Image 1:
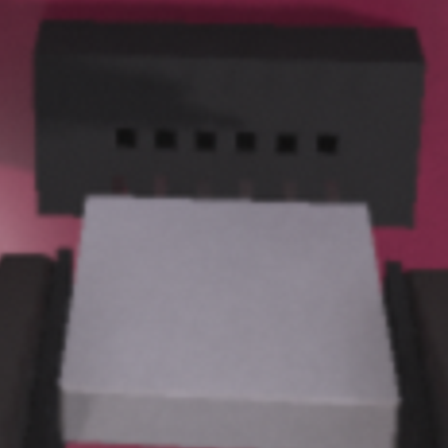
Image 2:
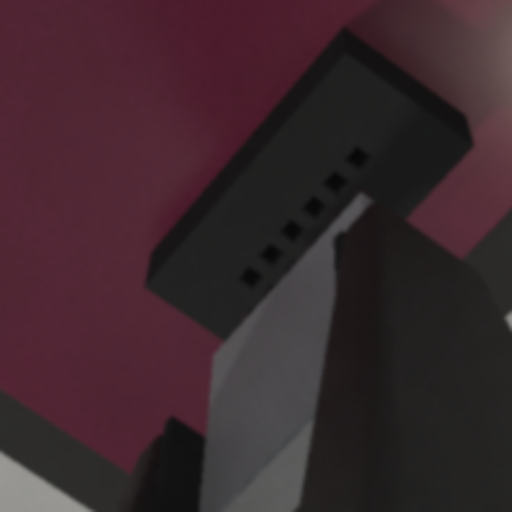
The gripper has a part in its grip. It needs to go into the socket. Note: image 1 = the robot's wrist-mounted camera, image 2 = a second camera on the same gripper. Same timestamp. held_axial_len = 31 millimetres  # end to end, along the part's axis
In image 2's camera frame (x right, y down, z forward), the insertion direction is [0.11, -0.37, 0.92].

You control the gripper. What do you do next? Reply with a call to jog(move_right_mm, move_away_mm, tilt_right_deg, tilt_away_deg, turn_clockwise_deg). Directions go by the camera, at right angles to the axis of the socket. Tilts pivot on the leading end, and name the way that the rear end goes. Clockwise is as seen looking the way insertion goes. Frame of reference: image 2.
jog(0.0, 0.1, 0, 0, 0)
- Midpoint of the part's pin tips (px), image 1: [224, 183]
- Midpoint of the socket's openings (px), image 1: [224, 142]
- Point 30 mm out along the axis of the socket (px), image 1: [227, 345]
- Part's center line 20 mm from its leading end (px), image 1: [225, 322]
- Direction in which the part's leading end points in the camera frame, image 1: [0.11, -0.37, 0.92]
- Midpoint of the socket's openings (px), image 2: [303, 219]
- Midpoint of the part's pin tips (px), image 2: [304, 253]
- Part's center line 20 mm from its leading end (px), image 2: [305, 373]
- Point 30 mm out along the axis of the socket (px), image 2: [306, 394]
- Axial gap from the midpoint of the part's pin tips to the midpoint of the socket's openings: 7 mm
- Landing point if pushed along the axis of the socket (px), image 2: [303, 218]
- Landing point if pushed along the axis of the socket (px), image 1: [223, 142]
